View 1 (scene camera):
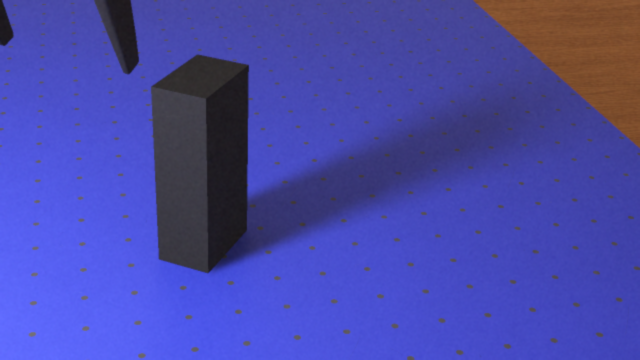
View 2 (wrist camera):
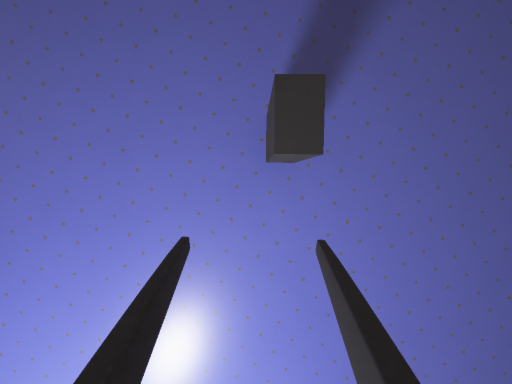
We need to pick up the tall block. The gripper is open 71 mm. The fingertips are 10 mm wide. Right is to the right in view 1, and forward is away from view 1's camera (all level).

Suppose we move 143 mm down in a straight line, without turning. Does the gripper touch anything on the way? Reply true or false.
false
